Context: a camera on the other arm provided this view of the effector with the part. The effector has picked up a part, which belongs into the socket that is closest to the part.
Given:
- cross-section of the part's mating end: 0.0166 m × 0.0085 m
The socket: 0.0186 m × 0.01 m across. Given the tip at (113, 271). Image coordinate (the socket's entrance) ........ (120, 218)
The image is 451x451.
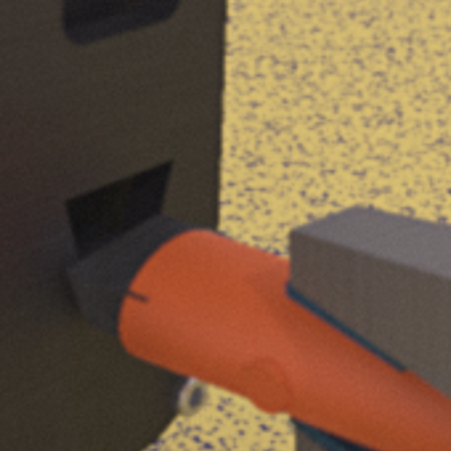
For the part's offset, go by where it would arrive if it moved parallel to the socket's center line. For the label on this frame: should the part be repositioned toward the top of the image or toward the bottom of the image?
Top
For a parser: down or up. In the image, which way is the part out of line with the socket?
down
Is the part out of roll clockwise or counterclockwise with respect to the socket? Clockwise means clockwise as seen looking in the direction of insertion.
counterclockwise
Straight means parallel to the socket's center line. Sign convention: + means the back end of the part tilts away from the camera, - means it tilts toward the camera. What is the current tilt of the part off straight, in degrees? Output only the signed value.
+2
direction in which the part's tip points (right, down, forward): [-0.85, -0.21, 0.48]
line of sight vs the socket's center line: 51°
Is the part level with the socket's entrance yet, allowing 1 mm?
yes
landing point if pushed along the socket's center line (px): (111, 270)
